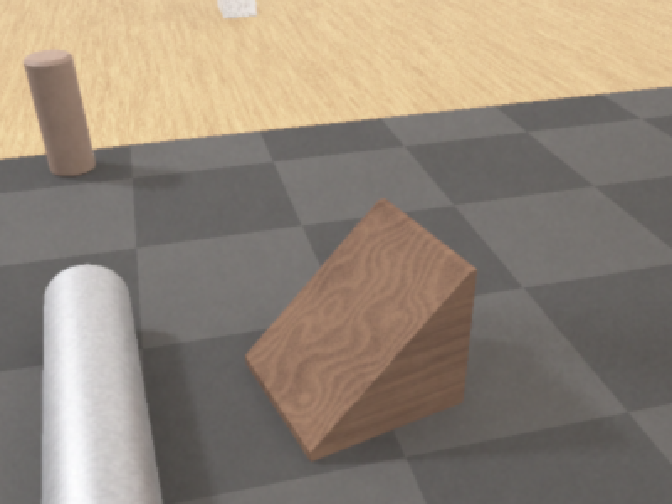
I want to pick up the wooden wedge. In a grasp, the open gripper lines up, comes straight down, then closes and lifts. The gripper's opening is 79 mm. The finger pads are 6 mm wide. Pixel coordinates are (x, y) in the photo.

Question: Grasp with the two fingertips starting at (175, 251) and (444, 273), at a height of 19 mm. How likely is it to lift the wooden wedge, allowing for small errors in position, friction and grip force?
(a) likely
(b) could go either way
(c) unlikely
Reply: c
